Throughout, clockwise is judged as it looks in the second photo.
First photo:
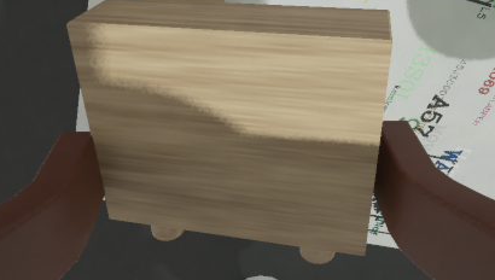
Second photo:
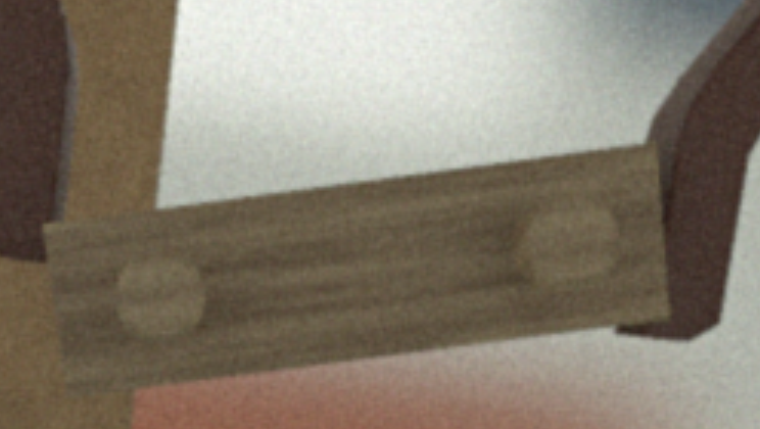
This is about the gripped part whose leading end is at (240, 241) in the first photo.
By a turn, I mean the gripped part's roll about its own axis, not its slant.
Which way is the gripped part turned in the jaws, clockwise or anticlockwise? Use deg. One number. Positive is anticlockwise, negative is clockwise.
14

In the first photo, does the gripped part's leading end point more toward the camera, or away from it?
away
